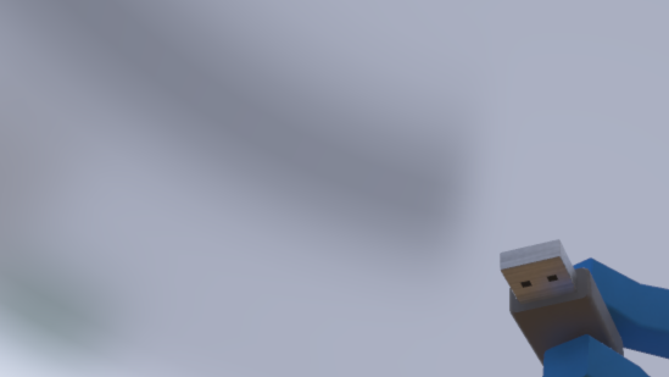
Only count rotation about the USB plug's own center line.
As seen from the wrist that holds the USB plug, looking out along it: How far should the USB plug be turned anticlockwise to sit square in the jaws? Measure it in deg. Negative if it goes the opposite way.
7
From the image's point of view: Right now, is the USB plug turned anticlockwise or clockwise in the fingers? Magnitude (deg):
anticlockwise, 7°
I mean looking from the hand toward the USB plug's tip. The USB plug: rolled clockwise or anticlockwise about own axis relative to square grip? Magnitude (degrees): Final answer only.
clockwise, 7°
